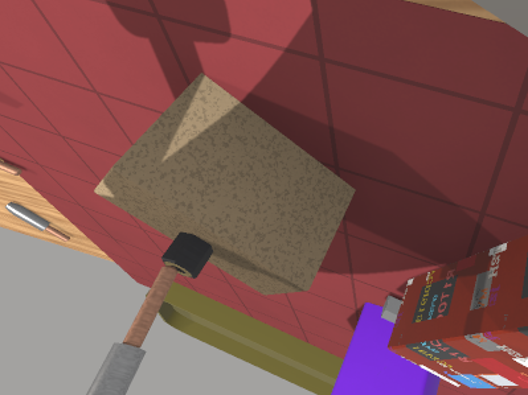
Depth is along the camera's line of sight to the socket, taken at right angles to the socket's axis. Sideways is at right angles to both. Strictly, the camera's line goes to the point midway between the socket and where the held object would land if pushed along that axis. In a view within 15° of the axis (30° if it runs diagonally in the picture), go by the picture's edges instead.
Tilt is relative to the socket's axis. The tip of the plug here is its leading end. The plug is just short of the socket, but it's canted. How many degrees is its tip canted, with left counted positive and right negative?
+9°
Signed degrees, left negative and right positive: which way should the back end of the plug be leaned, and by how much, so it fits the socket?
-9°
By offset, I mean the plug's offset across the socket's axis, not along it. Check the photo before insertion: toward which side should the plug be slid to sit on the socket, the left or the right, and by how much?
The right, 2 mm
